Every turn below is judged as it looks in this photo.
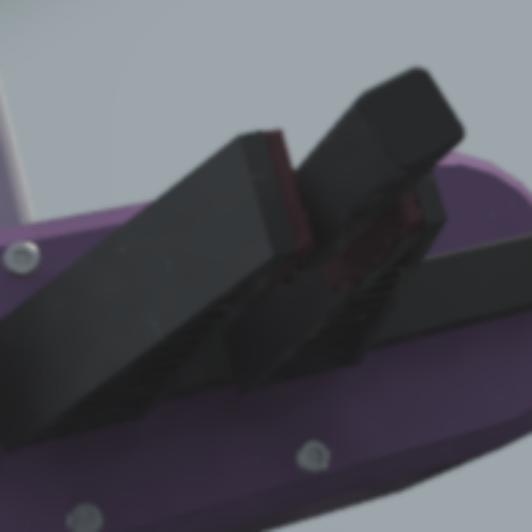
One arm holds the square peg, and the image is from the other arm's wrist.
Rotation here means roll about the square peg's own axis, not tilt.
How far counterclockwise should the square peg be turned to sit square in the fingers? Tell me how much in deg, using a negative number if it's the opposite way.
-17
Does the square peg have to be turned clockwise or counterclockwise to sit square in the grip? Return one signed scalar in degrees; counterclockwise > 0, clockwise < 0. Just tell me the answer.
-17
